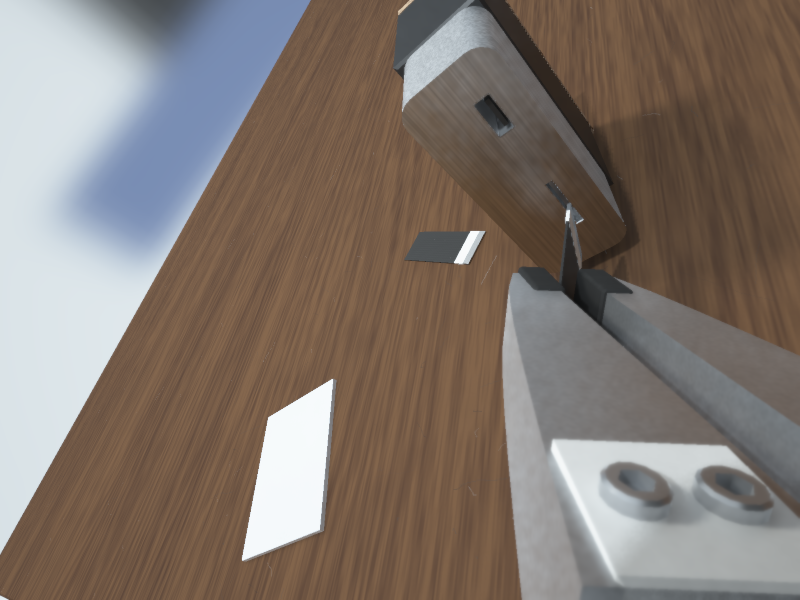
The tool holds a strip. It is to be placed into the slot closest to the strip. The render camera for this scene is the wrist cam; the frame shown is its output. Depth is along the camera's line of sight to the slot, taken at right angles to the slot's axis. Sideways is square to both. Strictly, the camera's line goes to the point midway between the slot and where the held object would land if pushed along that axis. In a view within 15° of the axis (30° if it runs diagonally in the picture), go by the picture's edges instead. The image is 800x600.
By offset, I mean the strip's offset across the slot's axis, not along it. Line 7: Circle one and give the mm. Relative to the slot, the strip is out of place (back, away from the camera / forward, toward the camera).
Back, away from the camera, 2 mm
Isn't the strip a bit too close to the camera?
No
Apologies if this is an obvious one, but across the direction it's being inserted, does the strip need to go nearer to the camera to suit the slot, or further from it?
nearer
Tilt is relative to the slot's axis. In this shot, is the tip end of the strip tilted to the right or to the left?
It's tilted to the right.
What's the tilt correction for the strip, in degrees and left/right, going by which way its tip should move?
11° left
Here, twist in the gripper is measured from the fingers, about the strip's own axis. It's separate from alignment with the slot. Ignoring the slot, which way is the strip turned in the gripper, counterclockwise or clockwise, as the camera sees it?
It's turned counterclockwise in the gripper.
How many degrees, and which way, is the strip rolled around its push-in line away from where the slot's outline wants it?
19° clockwise.
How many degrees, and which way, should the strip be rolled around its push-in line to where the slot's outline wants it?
19° counterclockwise.
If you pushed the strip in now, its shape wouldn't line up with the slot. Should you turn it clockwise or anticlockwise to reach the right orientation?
Turn it anticlockwise.
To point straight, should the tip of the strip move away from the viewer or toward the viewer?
toward
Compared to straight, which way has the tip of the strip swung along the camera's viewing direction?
Away from the camera
